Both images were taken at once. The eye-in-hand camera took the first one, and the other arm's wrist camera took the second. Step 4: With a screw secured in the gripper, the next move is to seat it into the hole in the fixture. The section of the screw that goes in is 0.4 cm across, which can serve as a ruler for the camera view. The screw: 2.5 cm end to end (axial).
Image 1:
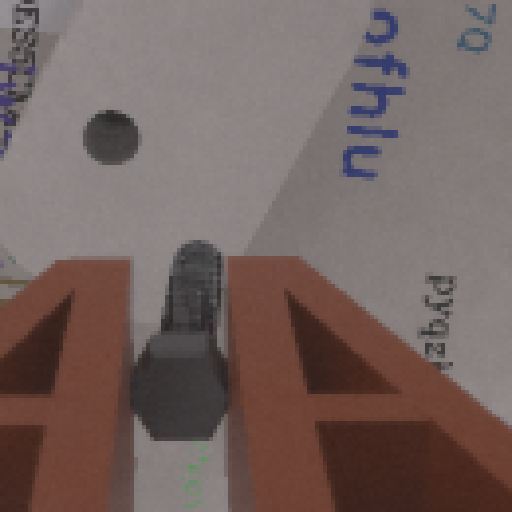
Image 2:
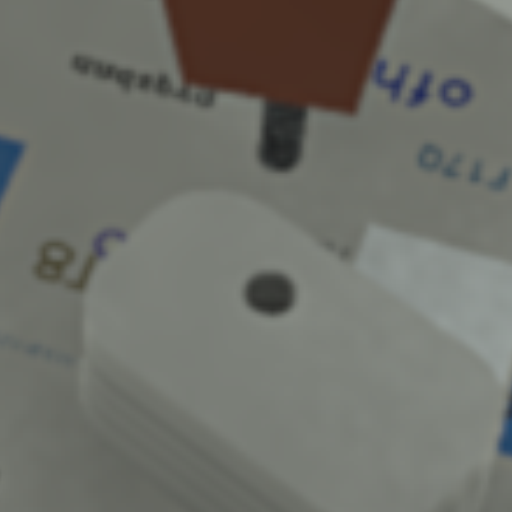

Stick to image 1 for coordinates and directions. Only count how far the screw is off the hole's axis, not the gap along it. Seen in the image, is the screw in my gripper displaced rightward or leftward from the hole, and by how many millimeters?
Rightward, 8.6 mm

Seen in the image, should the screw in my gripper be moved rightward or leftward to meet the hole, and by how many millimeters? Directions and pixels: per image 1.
Leftward, 8.6 mm

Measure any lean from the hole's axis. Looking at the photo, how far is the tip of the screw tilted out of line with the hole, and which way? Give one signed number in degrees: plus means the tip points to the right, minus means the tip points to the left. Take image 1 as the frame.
2°

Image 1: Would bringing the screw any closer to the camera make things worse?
Yes

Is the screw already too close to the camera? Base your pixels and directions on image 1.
Yes

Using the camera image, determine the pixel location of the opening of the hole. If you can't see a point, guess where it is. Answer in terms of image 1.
[111, 138]

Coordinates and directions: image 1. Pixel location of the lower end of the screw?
[198, 263]

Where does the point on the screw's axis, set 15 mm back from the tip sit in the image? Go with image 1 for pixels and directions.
[187, 338]

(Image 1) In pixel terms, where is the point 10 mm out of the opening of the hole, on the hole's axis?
[105, 168]

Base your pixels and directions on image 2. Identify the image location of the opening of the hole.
[270, 293]

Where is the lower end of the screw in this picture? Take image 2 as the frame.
[279, 156]

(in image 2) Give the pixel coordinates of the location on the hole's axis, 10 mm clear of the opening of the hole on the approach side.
[277, 239]

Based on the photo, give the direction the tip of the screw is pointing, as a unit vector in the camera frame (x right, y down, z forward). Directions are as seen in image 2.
[0.02, 0.59, 0.81]

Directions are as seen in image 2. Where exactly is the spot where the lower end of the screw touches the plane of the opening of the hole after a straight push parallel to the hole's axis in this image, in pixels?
[255, 361]

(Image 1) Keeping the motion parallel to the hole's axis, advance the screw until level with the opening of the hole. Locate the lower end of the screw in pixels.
[201, 137]
